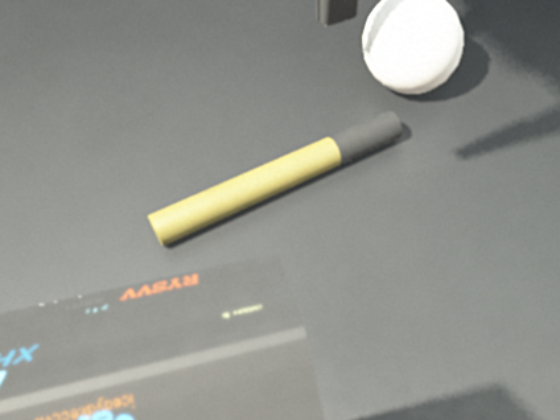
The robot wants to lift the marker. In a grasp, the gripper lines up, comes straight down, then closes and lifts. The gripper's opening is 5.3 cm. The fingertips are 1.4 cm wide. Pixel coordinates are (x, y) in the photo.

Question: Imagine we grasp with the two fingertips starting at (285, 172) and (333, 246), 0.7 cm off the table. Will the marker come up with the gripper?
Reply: No.
